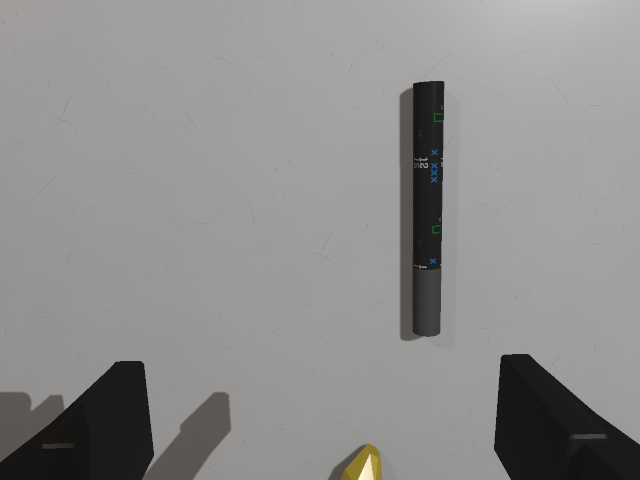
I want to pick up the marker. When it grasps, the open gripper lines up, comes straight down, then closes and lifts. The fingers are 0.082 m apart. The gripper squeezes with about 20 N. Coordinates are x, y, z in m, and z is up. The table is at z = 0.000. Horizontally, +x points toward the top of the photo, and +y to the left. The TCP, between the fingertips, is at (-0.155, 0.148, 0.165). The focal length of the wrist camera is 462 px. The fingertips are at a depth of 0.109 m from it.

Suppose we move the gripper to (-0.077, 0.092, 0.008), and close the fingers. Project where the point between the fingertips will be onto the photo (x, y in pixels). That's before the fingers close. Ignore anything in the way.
(425, 106)

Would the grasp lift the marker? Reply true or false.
true
